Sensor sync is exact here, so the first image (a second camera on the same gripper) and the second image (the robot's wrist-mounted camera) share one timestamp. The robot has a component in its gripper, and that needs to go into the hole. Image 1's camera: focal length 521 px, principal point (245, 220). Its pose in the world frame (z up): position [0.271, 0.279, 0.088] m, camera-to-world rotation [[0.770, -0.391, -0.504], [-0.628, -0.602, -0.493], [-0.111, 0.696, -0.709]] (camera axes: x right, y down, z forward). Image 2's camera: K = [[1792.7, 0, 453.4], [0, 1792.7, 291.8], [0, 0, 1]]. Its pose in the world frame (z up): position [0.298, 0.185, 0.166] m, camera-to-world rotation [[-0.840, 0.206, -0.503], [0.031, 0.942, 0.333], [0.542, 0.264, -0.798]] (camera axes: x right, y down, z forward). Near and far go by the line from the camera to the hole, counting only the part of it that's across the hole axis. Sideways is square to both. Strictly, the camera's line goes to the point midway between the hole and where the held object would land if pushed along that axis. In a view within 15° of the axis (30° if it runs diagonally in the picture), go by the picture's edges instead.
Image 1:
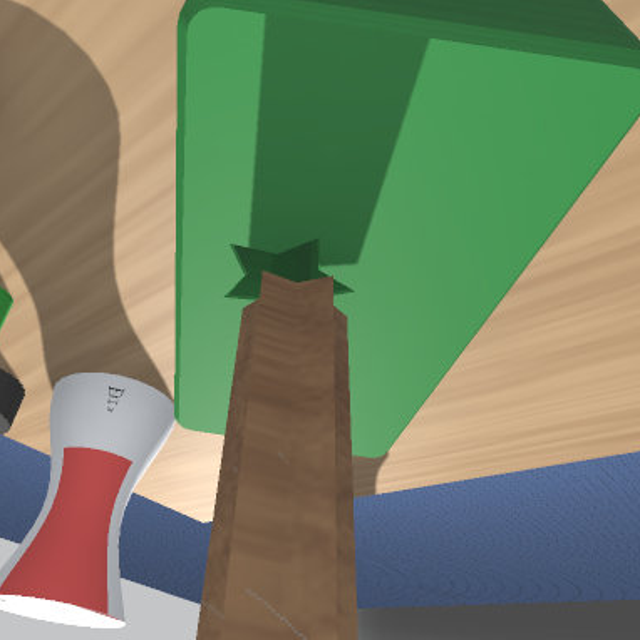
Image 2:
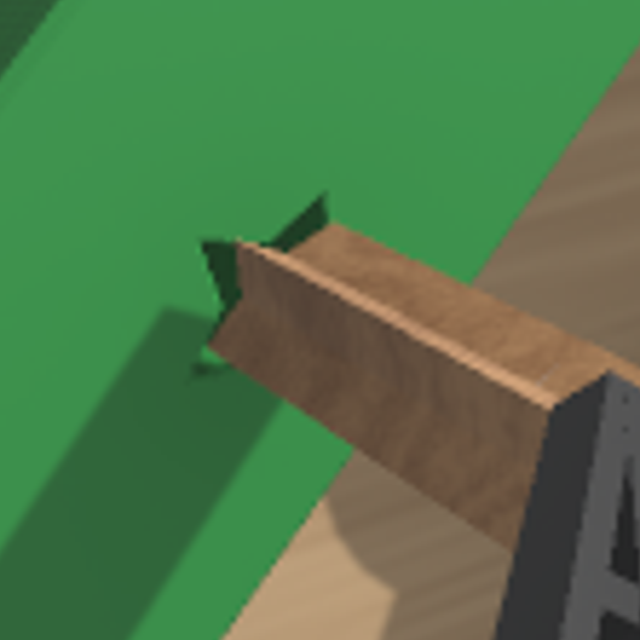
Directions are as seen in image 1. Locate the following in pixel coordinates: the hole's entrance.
(283, 280)

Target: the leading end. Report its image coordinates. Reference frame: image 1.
(295, 302)

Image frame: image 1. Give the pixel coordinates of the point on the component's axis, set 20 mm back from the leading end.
(287, 451)

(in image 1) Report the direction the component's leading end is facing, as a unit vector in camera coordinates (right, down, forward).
[0.11, -0.70, 0.71]

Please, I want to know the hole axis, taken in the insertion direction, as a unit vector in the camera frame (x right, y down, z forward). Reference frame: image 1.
[0.11, -0.70, 0.71]

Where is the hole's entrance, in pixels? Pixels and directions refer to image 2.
(282, 305)

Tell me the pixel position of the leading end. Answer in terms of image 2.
(287, 304)

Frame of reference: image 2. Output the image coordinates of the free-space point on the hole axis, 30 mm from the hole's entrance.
(484, 422)

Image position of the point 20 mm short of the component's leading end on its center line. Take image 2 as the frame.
(418, 379)

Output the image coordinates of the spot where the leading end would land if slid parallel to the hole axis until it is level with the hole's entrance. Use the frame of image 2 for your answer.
(268, 293)

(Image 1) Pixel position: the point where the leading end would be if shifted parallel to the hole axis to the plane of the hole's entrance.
(296, 283)

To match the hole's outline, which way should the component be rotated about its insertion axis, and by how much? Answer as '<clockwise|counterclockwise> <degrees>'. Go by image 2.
counterclockwise 11.3

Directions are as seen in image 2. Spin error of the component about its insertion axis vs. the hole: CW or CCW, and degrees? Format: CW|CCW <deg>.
CW 11.3

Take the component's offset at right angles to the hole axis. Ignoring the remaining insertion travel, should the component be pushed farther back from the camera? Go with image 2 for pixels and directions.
Yes.

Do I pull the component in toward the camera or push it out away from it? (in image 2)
Push it out away from the camera, 1.7 mm.

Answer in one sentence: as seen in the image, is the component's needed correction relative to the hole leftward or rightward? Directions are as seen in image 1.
Its needed correction is leftward.

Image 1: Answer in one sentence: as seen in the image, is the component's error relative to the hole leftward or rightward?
Its error is rightward.

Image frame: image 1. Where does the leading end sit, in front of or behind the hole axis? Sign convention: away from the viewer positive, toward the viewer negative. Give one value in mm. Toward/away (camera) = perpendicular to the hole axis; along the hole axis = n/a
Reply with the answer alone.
0.3
